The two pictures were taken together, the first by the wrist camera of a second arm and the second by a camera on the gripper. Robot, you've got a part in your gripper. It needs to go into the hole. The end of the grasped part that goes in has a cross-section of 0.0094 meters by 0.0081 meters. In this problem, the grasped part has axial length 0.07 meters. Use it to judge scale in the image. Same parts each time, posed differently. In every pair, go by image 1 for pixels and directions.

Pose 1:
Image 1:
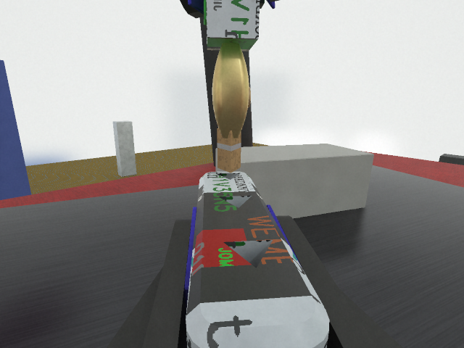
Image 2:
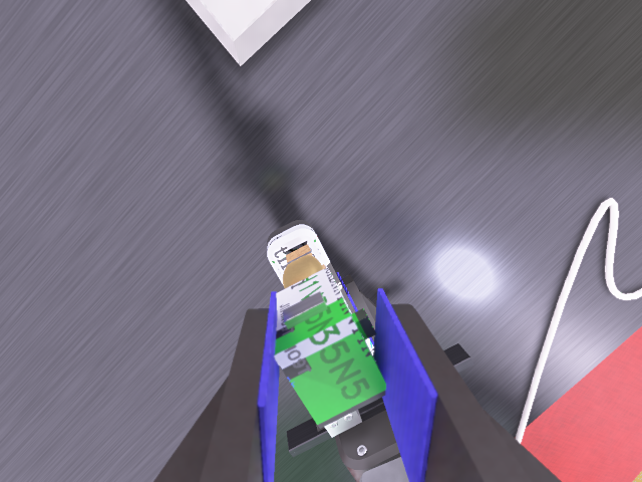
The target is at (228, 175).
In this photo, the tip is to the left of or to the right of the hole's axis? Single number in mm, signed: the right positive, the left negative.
+0.3
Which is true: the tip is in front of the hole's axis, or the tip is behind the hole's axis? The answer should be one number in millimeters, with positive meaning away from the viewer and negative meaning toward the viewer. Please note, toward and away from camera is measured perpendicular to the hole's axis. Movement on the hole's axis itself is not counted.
-0.2
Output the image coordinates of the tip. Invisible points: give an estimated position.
(229, 169)

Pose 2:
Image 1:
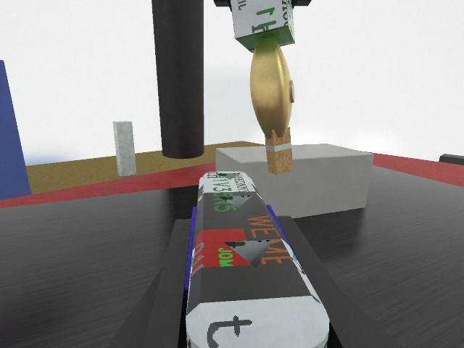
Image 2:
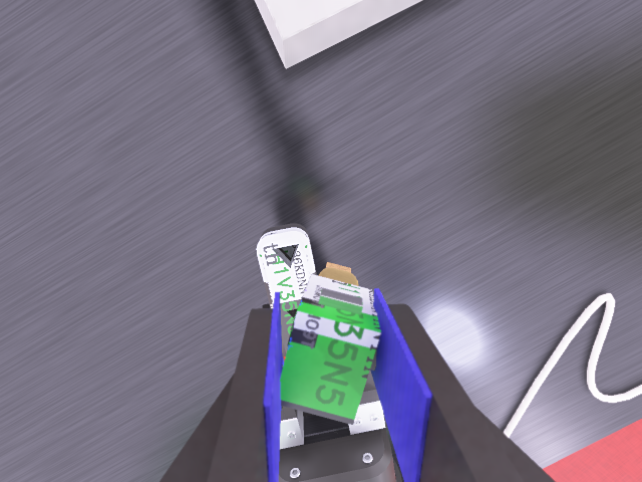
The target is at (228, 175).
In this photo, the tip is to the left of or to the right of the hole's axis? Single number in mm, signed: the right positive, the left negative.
+19.2
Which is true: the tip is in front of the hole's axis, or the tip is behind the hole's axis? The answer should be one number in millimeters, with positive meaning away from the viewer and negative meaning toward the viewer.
-6.4
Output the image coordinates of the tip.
(279, 172)

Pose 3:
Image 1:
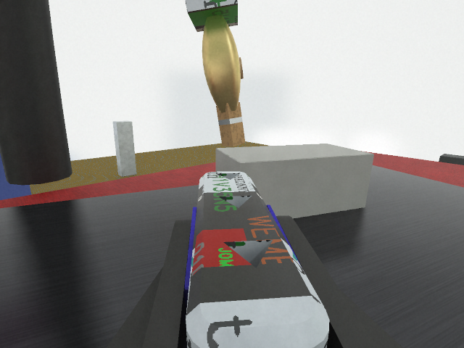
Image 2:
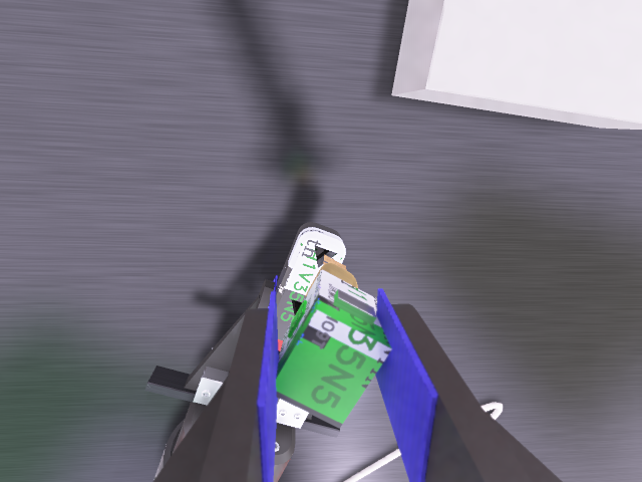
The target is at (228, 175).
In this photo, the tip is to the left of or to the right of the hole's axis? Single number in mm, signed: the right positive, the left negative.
+1.8
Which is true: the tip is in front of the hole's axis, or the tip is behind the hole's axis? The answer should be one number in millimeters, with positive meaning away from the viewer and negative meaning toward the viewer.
+1.4
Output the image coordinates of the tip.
(233, 145)

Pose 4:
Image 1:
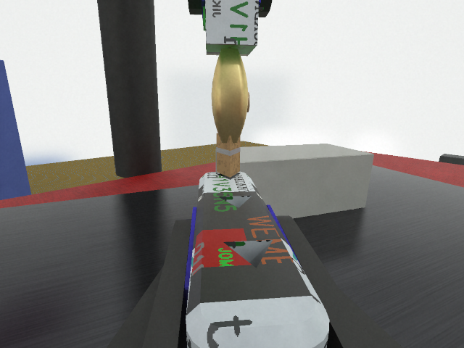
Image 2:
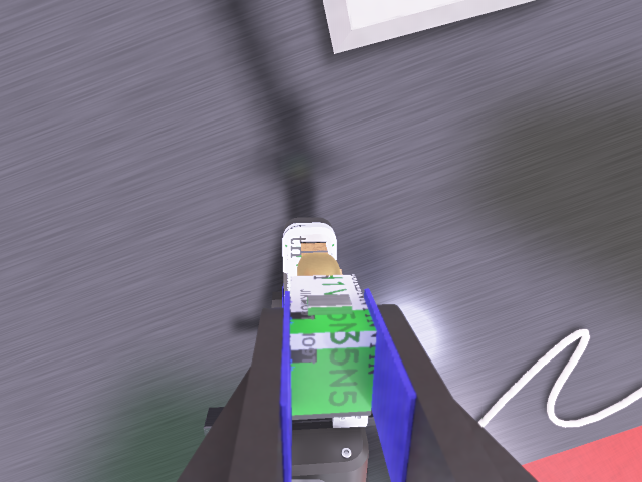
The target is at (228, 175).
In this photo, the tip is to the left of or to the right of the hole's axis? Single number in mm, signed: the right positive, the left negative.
0.0
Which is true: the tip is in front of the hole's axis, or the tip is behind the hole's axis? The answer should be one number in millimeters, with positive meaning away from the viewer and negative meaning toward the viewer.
0.0
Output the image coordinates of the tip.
(228, 173)
